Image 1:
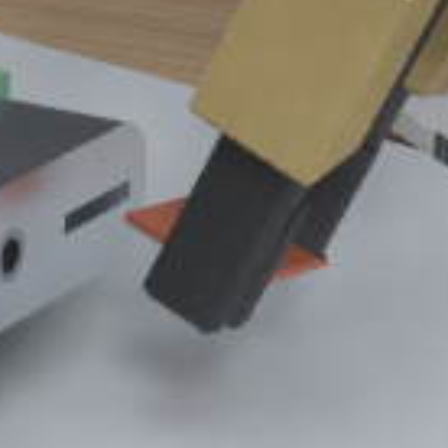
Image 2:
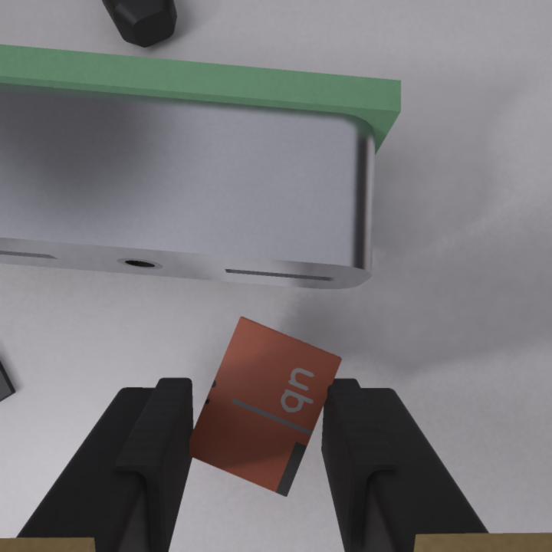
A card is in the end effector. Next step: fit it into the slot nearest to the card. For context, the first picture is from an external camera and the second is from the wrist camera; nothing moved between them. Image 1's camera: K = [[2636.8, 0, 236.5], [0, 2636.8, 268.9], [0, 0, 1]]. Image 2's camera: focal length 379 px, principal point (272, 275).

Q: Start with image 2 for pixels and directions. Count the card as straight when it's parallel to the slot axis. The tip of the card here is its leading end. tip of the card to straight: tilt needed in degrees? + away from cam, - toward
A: +8°
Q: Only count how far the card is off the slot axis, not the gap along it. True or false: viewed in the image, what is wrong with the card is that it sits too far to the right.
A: True
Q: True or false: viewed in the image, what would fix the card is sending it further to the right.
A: False
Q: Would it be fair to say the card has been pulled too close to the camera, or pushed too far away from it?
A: pulled
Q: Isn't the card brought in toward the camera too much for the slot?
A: Yes
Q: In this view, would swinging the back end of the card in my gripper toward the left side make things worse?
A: Yes
